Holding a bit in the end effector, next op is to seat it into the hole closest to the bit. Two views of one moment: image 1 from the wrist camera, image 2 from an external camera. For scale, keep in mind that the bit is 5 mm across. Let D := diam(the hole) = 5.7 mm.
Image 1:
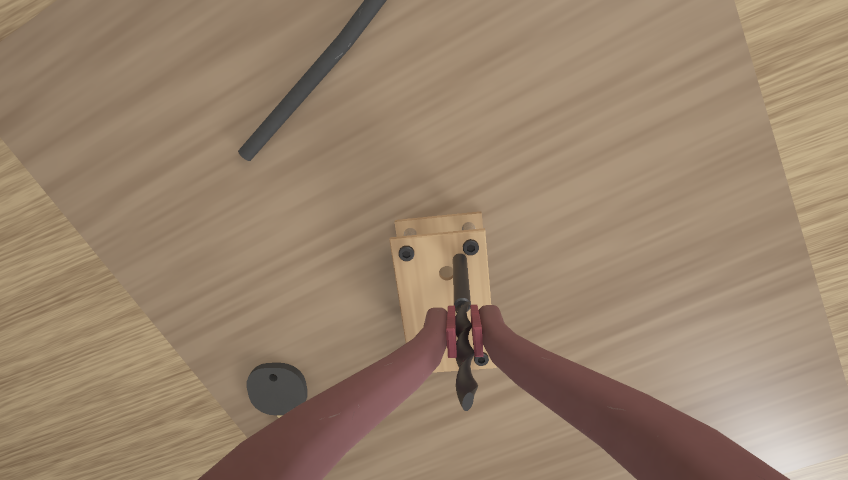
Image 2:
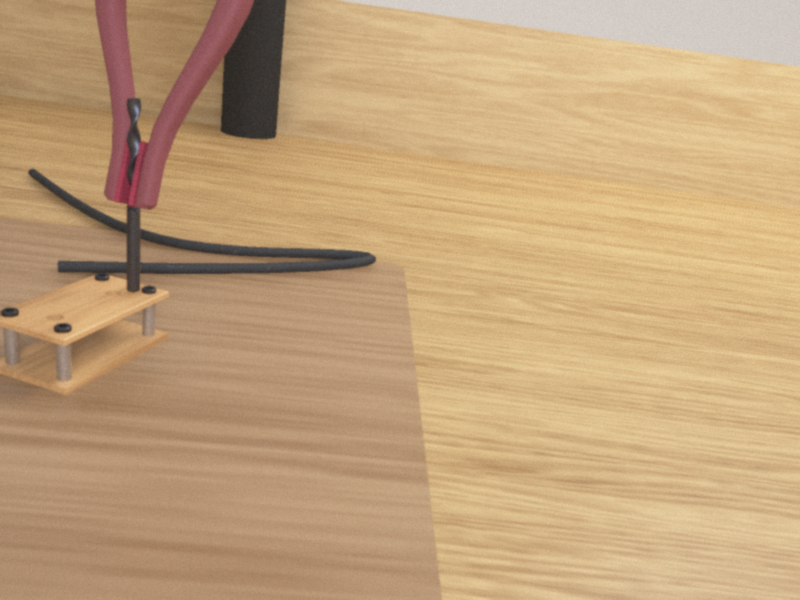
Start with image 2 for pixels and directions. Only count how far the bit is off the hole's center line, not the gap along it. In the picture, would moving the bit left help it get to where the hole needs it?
Yes

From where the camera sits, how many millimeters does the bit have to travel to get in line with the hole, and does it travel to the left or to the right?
7.4 mm, to the left

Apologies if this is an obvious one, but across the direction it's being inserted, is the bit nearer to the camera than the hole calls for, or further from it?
further

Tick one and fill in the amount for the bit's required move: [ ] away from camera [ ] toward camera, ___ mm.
Toward camera, 1.0 mm

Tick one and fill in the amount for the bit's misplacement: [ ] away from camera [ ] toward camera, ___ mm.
Away from camera, 1.0 mm
